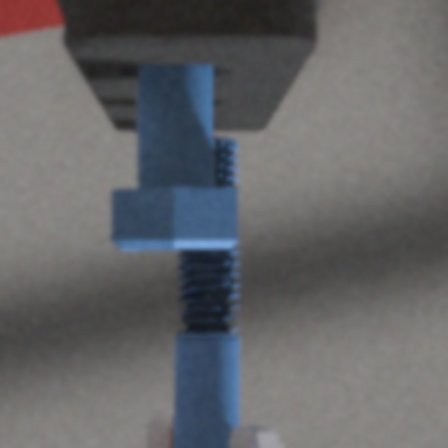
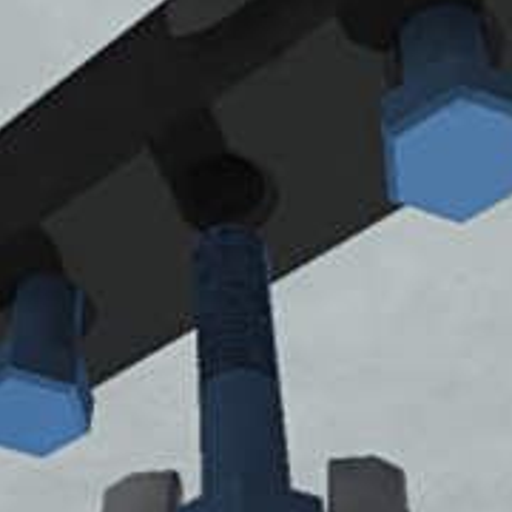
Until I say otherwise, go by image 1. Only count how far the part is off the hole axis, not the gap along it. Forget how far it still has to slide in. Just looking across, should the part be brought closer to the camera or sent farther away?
closer
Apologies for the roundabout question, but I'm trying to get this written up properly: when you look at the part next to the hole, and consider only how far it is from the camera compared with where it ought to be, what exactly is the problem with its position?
It's too far from the camera
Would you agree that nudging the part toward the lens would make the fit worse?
No
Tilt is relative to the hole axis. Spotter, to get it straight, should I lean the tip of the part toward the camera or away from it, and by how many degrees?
Toward the camera, 6°
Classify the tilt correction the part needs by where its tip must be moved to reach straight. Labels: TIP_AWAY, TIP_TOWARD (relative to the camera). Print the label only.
TIP_TOWARD
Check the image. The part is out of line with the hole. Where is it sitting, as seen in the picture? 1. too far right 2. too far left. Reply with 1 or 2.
1
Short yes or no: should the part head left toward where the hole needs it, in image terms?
Yes
